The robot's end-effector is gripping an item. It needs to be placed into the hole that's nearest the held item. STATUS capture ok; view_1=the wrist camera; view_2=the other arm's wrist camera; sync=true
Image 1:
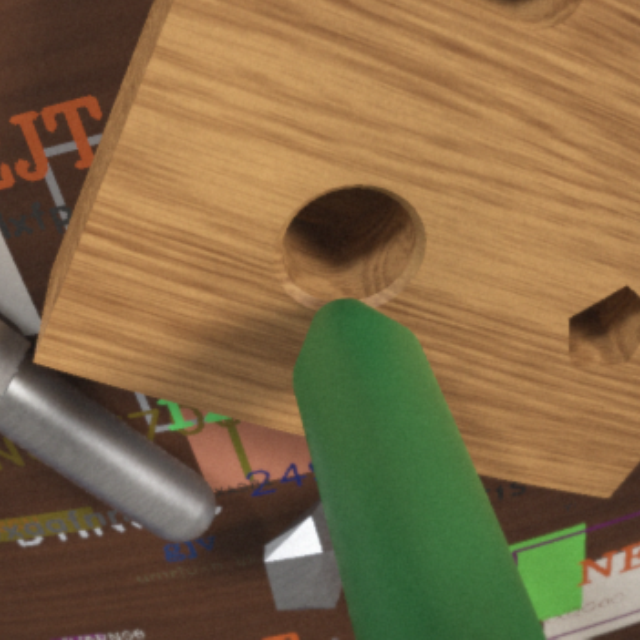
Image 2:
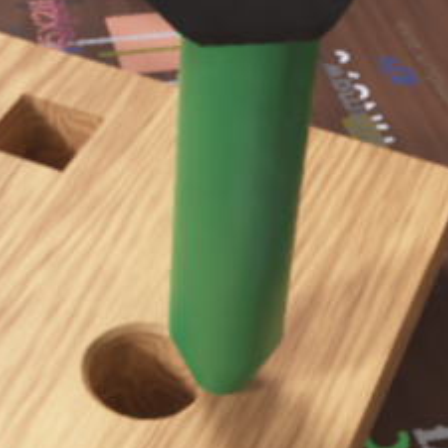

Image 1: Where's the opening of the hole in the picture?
(350,252)
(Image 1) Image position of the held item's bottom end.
(341,323)
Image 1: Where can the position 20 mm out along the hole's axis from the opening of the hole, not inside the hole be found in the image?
(374,337)
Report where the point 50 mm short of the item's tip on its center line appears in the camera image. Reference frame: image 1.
(428,579)
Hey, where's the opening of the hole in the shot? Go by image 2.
(146,369)
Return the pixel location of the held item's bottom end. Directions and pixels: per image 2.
(221,374)
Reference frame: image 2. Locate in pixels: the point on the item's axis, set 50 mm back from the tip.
(241,139)
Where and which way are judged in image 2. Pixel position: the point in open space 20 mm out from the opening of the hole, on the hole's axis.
(151,290)
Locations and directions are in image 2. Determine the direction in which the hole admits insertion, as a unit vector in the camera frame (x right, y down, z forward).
[-0.02, 0.72, 0.69]
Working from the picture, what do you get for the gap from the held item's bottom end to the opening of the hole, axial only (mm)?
0 mm
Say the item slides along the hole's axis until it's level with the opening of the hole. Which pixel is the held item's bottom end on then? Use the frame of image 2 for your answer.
(221,376)
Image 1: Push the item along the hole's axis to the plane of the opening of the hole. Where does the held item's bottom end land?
(341,321)
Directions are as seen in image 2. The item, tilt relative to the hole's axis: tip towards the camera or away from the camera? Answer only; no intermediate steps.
towards
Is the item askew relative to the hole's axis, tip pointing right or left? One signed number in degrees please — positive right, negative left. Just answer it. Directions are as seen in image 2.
1
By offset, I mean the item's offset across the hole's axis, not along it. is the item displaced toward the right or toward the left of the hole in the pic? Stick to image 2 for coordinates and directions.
toward the right
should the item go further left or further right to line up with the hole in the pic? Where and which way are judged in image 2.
further left
